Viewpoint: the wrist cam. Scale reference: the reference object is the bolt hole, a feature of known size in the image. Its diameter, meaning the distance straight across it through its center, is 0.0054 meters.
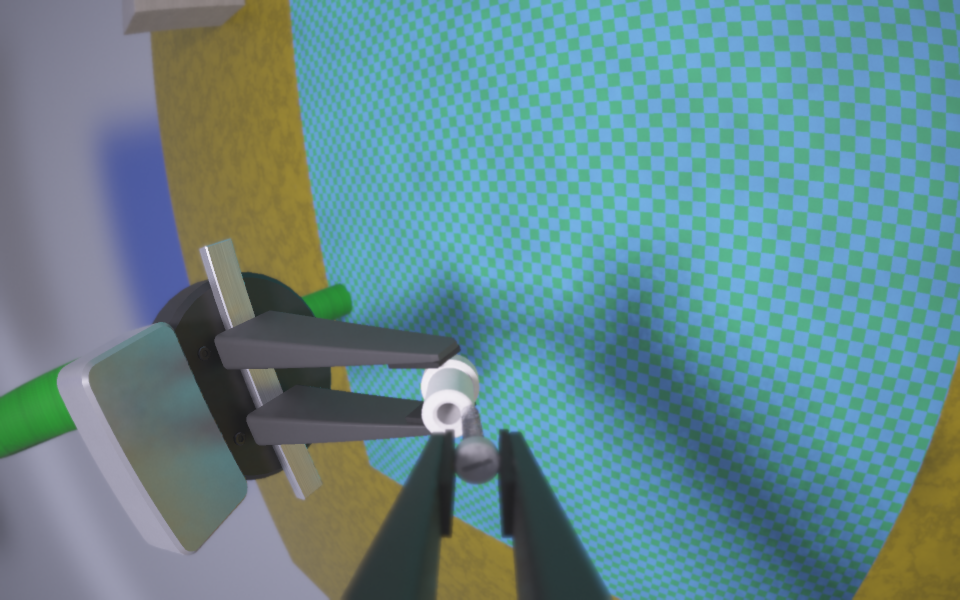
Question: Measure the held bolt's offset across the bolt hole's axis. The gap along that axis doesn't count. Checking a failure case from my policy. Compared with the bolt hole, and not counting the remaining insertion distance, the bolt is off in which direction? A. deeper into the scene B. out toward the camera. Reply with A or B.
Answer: B
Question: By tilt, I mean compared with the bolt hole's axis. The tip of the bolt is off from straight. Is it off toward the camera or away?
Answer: away
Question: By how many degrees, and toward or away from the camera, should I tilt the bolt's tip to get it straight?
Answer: 4 degrees, toward the camera.
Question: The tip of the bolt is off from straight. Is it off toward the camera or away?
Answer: away
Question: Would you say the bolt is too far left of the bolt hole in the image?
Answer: No
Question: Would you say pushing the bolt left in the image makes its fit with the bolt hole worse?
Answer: No
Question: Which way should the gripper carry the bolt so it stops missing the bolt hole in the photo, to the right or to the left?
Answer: It should carry it to the left.
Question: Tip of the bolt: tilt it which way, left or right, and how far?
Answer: 2° to the right
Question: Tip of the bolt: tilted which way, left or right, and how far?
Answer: 2° to the left
